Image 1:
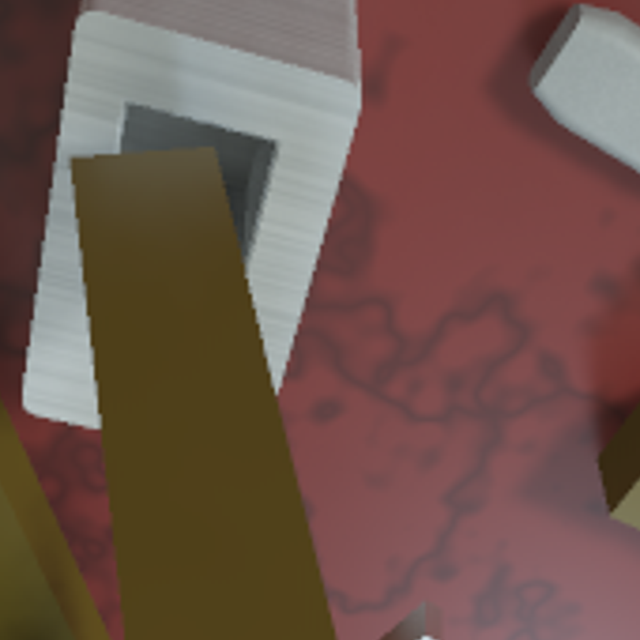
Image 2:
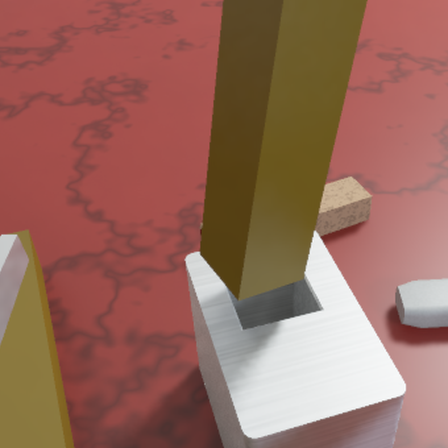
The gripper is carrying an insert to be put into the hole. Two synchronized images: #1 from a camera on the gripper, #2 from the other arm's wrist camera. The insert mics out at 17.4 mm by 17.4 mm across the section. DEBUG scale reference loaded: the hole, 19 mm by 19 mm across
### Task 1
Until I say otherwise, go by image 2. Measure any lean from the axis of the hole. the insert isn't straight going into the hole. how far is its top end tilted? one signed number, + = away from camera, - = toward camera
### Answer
+3°
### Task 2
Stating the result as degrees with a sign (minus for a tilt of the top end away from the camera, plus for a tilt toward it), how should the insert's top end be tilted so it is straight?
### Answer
+3°
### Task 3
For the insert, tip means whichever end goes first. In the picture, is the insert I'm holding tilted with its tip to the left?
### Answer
Yes
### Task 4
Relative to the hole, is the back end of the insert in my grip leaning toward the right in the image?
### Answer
Yes
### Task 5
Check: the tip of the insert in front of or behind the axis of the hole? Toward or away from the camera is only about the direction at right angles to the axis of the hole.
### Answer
in front
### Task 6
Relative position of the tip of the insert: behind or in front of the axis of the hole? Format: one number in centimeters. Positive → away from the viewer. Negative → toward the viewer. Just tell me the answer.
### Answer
-0.11
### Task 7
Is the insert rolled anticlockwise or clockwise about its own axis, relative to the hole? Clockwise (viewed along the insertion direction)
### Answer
anticlockwise
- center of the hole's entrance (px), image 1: (186, 196)
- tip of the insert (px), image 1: (148, 220)
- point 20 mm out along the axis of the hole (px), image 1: (177, 274)
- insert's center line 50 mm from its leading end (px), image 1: (190, 464)
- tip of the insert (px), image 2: (251, 266)
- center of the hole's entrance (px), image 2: (270, 290)
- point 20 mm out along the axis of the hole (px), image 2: (269, 226)
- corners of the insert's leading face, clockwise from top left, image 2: (199, 253), (262, 236), (303, 279), (238, 301)
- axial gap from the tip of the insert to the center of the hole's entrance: 0.91 cm
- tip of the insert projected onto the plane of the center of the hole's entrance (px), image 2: (252, 294)
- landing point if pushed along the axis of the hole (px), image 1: (153, 186)
